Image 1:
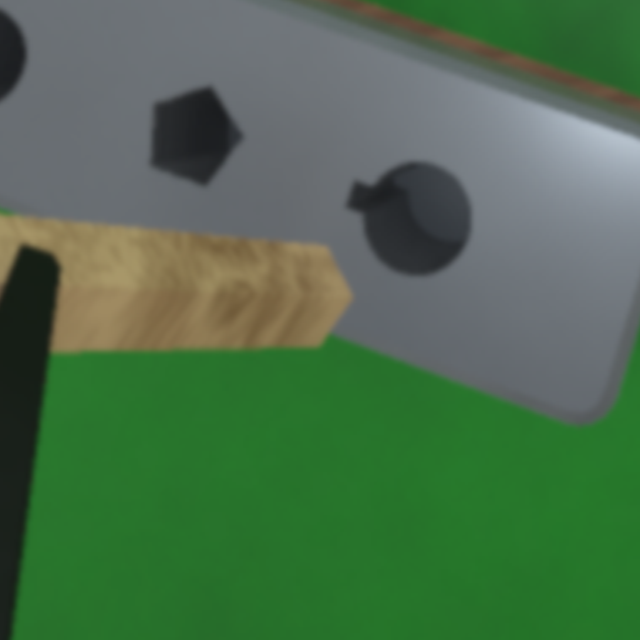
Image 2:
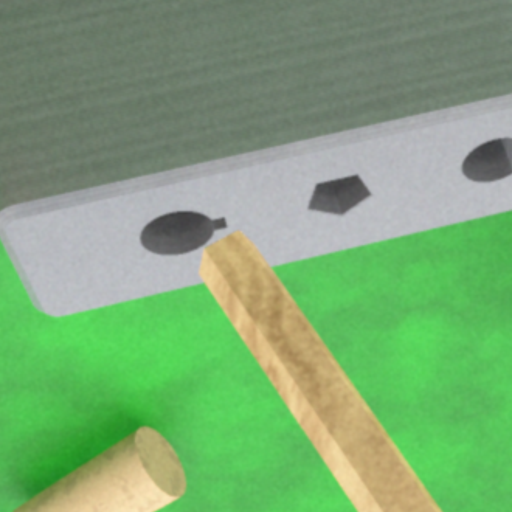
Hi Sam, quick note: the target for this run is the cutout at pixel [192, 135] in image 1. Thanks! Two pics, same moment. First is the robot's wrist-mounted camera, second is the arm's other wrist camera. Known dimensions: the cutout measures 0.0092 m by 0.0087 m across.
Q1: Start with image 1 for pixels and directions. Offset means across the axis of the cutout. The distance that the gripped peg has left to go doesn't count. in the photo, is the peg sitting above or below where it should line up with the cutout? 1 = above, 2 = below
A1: 2
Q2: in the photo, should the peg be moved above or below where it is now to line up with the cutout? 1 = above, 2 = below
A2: 1
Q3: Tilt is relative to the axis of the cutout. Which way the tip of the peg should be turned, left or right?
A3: It should be turned to the left.
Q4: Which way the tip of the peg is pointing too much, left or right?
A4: It points too much to the right.
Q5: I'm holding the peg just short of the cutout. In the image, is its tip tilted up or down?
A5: Down
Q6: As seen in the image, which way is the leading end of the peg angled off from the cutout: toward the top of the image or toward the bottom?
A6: bottom
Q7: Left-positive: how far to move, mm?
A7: 13 mm
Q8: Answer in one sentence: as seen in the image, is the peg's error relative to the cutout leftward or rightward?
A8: Its error is rightward.
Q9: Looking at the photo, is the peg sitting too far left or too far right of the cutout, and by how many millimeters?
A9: Too far right, 13 mm
